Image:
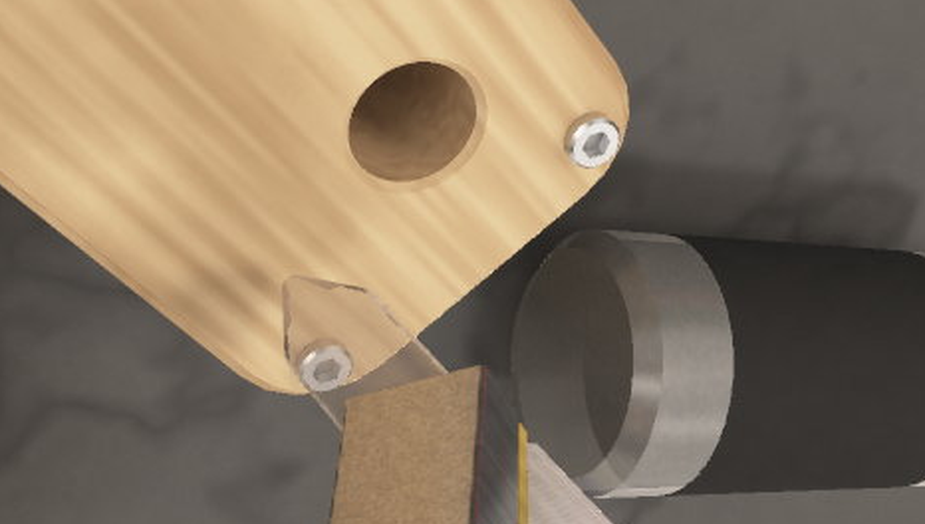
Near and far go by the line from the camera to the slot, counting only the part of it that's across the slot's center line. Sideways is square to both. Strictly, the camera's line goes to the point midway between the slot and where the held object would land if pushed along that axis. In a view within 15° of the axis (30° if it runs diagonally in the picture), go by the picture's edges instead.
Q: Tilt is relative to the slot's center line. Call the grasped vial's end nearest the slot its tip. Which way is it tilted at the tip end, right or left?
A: left
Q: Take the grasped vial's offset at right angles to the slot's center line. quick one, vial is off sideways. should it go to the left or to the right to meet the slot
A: to the right
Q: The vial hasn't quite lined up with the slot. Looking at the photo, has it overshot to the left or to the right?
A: It has overshot to the left.
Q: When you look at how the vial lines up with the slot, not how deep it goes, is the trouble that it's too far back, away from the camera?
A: Yes
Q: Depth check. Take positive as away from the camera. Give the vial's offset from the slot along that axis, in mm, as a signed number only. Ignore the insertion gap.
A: +3.7
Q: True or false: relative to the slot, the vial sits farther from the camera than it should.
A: True
